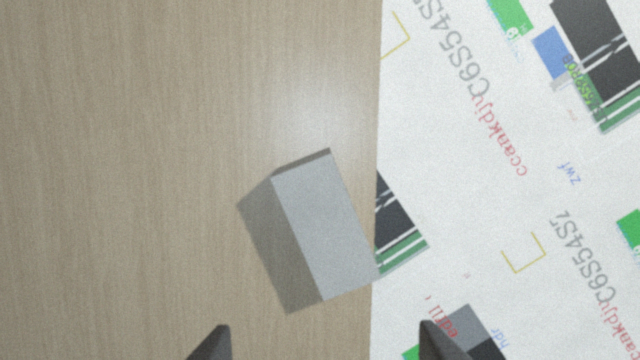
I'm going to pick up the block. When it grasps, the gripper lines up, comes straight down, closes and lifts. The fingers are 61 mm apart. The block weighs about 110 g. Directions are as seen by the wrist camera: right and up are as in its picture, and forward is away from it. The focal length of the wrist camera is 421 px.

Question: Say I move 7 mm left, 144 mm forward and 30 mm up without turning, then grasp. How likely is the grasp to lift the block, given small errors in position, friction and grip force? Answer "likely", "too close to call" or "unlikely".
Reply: too close to call

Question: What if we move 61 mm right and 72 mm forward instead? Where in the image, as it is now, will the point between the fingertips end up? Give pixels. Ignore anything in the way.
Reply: (445, 286)

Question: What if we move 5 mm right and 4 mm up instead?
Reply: (340, 330)
